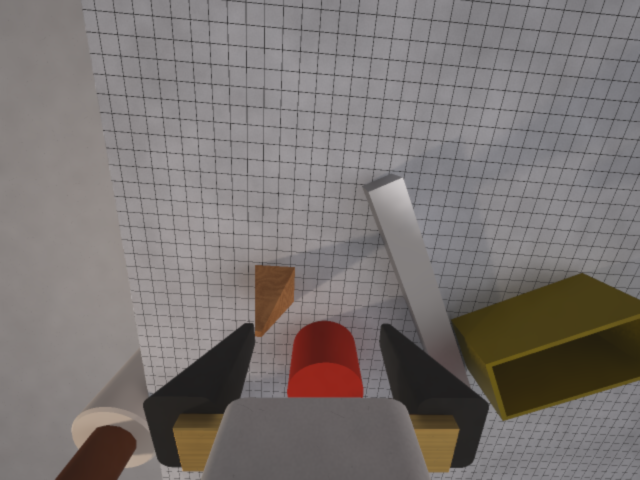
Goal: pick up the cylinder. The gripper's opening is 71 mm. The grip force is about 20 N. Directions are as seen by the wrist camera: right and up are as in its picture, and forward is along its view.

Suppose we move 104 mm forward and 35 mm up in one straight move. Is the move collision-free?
No

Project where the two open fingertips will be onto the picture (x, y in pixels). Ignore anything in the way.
(280, 258) and (355, 258)

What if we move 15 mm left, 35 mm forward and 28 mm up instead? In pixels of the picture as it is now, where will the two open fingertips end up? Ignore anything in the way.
(245, 275) and (346, 276)

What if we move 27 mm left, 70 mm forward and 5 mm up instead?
(243, 297) and (328, 298)

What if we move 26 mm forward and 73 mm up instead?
(264, 209) and (371, 210)

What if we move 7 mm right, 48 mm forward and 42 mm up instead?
(279, 254) and (374, 254)

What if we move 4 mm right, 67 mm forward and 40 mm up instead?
(280, 256) and (366, 256)

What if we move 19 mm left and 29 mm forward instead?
(236, 318) and (341, 318)

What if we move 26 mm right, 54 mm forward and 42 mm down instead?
(306, 363) and (398, 364)

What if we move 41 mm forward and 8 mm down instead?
(268, 324) and (367, 325)
